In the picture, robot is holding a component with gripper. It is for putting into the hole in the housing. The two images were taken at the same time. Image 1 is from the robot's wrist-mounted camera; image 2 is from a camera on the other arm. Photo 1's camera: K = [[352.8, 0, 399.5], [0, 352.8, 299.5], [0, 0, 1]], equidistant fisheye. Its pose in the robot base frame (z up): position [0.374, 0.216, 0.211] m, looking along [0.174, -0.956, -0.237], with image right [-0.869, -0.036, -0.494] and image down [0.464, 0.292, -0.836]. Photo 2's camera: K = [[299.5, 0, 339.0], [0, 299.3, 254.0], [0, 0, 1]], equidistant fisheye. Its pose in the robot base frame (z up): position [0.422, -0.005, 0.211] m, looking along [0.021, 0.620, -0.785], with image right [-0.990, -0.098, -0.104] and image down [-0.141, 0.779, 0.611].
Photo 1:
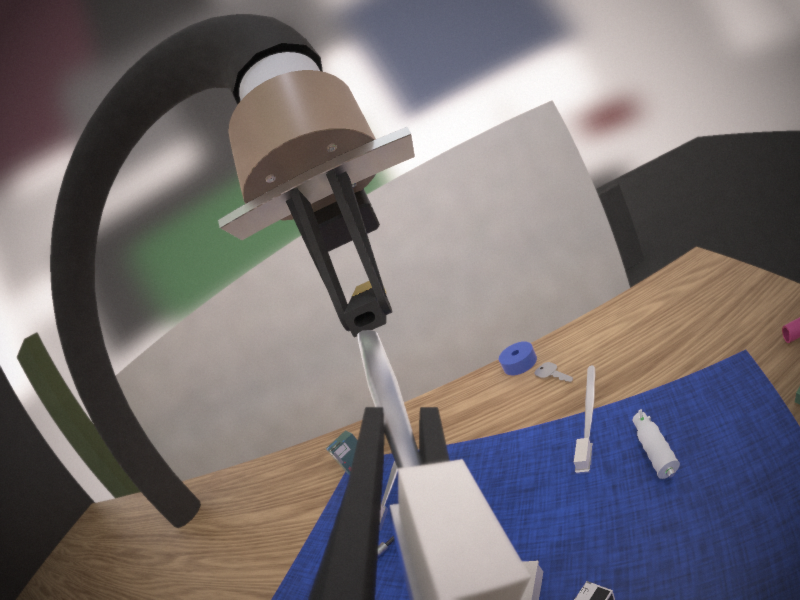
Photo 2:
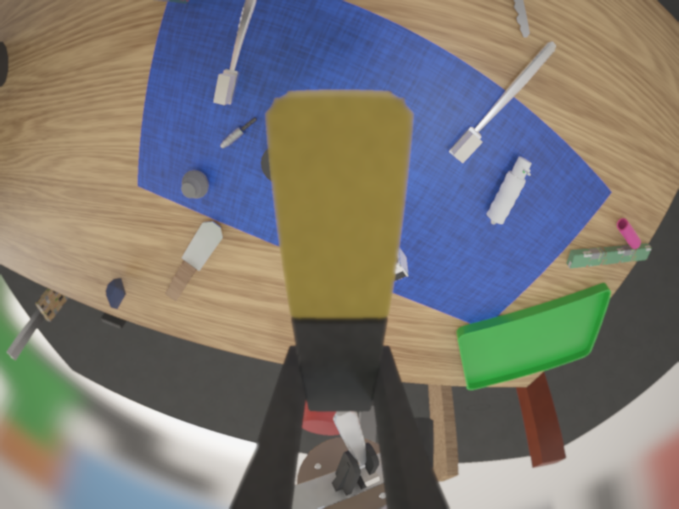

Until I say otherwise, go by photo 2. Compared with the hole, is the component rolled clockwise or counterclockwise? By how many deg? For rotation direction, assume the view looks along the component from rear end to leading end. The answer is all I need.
Clockwise, 23°
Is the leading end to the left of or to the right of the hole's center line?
Right
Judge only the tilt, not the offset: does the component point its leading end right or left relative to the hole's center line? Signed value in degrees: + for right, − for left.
-8
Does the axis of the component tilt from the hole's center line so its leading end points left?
Yes
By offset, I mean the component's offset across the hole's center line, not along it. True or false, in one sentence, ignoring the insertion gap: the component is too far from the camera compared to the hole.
True, it is too far from the camera.
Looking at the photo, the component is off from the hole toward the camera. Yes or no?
No
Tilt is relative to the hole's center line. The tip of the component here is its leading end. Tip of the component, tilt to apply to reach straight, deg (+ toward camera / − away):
-3°
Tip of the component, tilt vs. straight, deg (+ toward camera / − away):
3°
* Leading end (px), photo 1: x=366, y=332
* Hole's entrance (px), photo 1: x=364, y=319
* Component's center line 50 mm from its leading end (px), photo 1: x=384, y=388
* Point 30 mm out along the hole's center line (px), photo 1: x=359, y=341
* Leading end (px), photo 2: x=343, y=411
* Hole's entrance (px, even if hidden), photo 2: x=339, y=392
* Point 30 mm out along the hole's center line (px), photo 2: x=339, y=429
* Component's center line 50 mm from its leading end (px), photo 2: x=357, y=447
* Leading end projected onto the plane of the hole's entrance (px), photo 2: x=344, y=387
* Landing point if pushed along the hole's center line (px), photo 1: x=368, y=321
